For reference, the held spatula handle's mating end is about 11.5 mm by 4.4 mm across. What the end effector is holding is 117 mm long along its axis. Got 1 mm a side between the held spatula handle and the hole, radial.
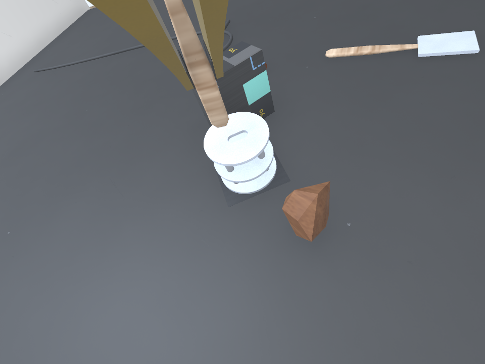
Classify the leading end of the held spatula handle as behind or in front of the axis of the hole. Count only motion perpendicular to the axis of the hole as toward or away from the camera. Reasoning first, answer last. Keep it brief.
Leading end at [221, 125], hole at [237, 136]
Gap along the axis ≈ 5.6 mm
Pushed straight in, it lands at [224, 131]
Its miss has a component of 9.5 px away from the viewer
Scale that way ≈ 1.14 px/mm
Offset = 9.5 / 1.14 = 8.3 mm
=> behind

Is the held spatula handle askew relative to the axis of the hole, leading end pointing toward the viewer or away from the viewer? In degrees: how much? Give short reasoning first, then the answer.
If it were straight, the held spatula handle would be seen about 48° from end-on
It's seen about 49° from end-on
Its back end leans 49 - 48 = 1° away from the viewer, so its leading end points toward the viewer
=> toward, 1 deg

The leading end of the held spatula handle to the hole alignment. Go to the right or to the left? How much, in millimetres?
right, 6.6 mm

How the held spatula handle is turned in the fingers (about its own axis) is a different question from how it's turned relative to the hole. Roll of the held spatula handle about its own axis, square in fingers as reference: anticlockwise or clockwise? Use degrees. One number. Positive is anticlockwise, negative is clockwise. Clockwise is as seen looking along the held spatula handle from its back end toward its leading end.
-12
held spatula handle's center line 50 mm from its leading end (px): [190, 45]
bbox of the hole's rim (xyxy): [227, 130, 247, 142]
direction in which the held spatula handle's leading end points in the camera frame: [0.21, 0.55, 0.81]
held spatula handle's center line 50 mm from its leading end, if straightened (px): [187, 48]
